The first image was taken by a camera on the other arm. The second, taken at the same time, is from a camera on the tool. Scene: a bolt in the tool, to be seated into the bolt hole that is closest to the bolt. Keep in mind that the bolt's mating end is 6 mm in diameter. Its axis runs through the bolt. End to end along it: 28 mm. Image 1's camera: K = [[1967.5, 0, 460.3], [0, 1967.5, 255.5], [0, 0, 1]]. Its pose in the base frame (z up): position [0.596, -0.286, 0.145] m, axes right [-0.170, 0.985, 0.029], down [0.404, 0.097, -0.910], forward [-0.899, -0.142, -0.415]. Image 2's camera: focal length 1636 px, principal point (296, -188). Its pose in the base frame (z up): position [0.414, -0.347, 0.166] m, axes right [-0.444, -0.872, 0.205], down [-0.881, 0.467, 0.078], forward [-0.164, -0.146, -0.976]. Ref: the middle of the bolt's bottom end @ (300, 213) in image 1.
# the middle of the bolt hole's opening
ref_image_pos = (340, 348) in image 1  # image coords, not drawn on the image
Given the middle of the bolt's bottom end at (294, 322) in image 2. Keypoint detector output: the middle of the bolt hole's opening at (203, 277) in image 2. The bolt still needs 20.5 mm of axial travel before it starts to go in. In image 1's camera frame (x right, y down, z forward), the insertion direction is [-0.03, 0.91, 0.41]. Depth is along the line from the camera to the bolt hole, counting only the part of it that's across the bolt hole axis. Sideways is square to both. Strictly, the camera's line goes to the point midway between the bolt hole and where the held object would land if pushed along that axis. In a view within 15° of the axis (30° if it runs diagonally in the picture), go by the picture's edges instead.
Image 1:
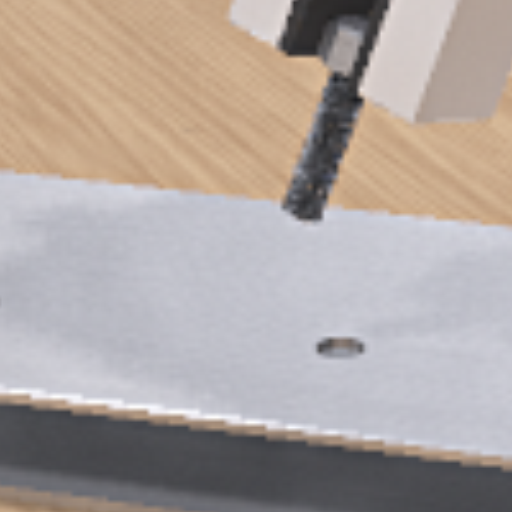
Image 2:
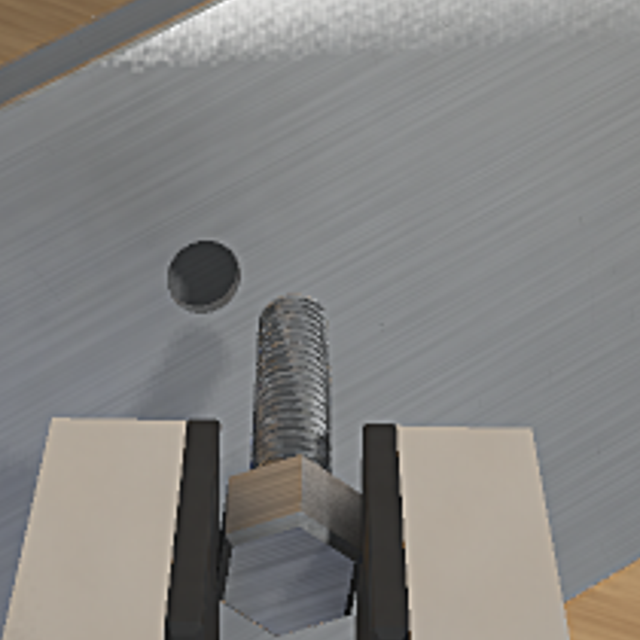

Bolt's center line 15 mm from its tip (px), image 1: (336, 114)
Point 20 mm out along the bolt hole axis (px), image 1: (341, 218)
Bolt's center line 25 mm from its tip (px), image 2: (289, 551)
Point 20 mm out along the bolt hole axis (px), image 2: (240, 363)
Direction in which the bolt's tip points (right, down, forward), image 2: [0.01, -0.33, 0.94]
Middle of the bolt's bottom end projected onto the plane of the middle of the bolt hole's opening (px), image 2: (250, 239)
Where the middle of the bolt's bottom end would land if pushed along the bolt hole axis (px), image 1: (301, 347)

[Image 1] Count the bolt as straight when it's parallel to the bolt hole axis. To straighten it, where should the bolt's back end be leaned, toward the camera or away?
It should be leaned toward the camera.

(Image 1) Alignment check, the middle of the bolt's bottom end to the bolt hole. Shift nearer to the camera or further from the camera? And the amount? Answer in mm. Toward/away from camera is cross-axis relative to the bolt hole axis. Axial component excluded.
Nearer, 0.4 mm

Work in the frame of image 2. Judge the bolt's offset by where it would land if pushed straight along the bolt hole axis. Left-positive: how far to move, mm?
5.4 mm

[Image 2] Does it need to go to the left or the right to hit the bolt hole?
left

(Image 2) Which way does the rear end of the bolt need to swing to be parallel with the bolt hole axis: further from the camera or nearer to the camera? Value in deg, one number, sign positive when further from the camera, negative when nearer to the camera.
-9

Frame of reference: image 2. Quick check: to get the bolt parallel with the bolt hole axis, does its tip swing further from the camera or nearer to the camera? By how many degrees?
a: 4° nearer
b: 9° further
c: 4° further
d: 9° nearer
b

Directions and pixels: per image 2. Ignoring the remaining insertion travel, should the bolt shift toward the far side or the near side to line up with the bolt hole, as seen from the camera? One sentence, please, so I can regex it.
It should shift toward the far side.

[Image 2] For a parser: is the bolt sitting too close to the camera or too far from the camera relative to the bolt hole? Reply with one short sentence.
It is too close to the camera.
